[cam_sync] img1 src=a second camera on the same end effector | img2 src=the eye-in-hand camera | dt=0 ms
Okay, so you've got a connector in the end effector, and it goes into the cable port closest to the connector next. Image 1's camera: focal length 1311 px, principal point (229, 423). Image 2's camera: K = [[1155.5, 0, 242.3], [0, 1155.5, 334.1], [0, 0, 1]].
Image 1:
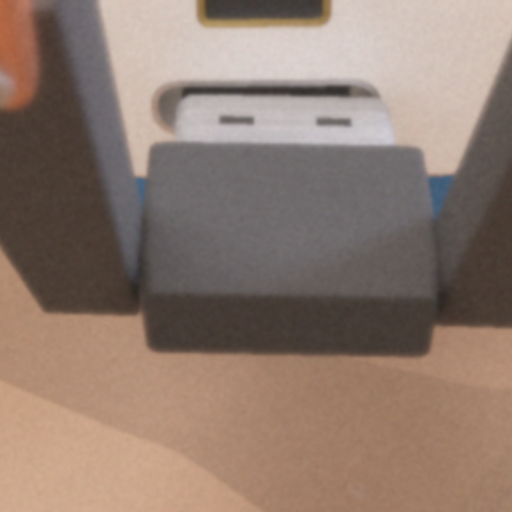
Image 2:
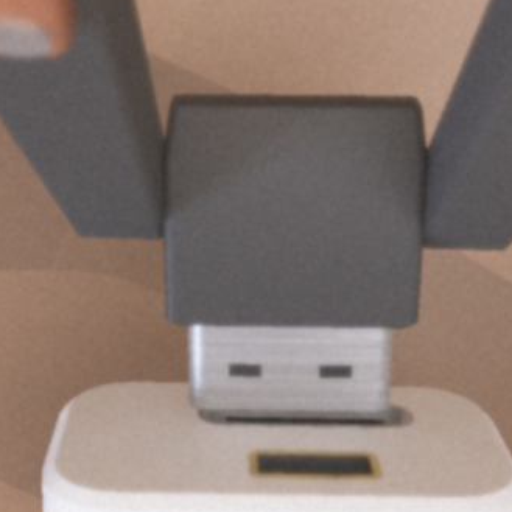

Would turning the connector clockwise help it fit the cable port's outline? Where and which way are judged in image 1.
No.

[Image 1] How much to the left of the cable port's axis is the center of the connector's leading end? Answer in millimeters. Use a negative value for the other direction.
-2.0

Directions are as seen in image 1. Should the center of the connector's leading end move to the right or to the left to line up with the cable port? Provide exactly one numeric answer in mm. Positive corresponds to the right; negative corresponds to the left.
-2.0

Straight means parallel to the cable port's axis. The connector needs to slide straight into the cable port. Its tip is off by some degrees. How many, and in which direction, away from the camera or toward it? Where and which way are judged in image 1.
2 degrees, away from the camera.

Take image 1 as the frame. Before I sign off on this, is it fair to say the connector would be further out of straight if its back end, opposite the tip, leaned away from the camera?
No

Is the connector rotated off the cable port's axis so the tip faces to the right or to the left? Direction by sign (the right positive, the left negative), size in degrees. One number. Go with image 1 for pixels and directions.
-1

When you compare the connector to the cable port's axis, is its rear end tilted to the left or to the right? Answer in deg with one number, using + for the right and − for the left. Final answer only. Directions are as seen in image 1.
1
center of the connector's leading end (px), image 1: (283, 115)
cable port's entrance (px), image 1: (265, 107)
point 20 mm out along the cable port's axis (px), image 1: (262, 219)
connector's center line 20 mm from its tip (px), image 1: (286, 223)
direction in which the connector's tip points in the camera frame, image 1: [0.01, -0.71, 0.71]
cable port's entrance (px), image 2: (305, 414)
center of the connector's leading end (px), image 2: (289, 402)
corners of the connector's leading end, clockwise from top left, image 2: (191, 391), (386, 394), (390, 413), (188, 410)
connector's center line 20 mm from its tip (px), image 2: (292, 241)
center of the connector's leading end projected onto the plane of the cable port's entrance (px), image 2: (288, 413)
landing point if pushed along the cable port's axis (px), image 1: (283, 108)
